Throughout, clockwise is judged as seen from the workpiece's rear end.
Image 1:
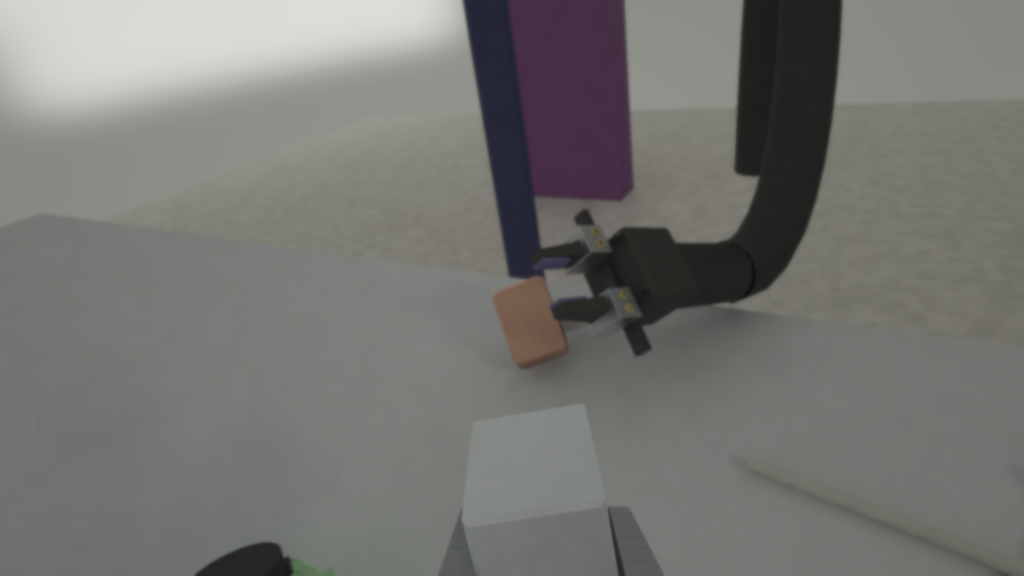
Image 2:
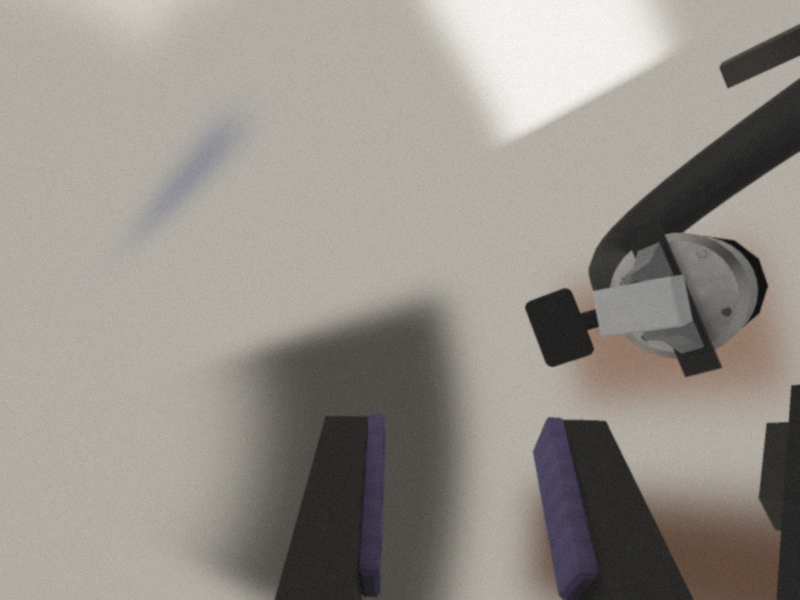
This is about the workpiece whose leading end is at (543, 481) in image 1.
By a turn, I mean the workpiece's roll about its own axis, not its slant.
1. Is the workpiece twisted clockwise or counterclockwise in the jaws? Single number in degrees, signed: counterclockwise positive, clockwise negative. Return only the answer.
10.8
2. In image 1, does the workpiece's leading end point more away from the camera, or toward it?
away
